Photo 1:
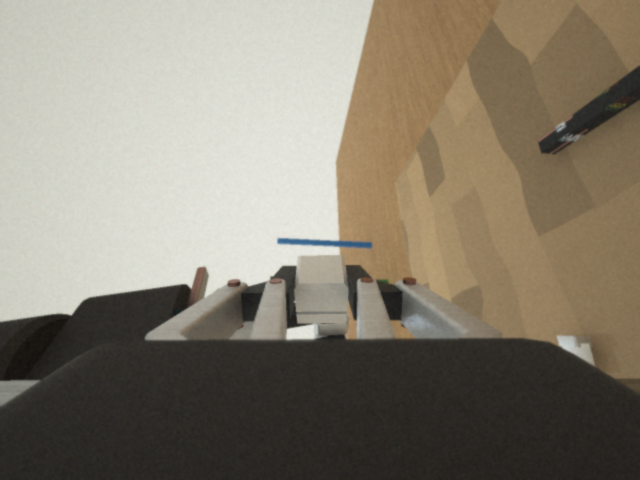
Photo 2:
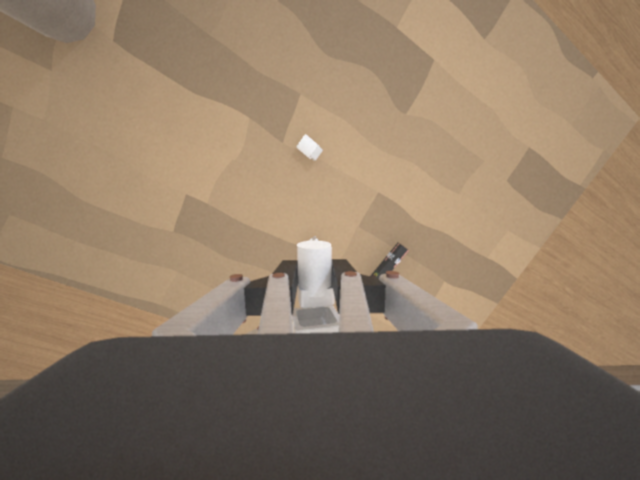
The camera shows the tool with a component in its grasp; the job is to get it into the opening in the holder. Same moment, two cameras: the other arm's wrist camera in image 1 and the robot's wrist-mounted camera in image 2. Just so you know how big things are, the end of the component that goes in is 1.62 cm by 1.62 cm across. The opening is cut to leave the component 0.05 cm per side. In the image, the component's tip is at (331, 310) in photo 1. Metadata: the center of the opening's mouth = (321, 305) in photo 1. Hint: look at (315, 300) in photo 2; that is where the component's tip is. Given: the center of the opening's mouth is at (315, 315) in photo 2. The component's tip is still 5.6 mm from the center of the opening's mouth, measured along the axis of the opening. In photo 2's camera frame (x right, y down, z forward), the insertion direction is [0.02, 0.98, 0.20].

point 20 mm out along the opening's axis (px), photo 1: (321, 329)
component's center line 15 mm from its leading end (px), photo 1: (331, 329)
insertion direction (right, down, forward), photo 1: [-0.02, -0.81, -0.58]
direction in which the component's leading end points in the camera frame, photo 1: [-0.02, -0.81, -0.58]
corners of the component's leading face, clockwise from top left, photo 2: (298, 295), (327, 293), (334, 305), (300, 308)
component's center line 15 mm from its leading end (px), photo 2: (314, 270)
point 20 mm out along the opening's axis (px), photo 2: (314, 275)
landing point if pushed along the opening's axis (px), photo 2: (315, 311)
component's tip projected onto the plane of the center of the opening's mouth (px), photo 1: (331, 303)
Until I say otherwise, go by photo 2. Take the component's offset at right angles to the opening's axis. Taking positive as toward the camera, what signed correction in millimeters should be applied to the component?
+5.1 mm
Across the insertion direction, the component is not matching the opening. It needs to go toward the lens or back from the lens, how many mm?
Toward the lens, 5.1 mm.
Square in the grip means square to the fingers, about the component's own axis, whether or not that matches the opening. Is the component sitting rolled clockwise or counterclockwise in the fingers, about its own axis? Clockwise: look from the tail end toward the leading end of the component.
counterclockwise
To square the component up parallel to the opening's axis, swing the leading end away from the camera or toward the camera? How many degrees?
0.0°
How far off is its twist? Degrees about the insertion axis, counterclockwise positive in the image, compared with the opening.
-3.4
